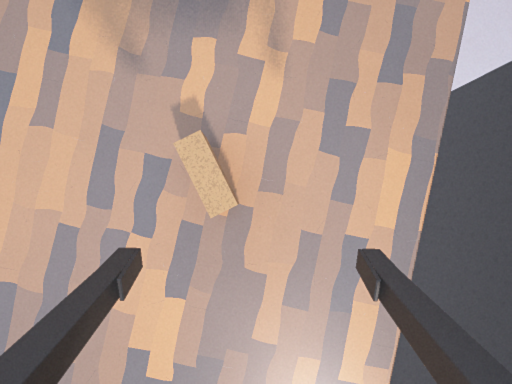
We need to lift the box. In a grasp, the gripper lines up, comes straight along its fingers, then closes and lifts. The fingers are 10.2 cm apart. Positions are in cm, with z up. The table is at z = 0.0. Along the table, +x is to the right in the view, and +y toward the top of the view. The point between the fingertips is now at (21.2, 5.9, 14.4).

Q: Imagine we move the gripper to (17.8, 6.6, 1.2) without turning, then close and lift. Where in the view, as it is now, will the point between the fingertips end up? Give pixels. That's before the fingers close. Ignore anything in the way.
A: (211, 220)

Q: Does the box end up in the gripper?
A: No
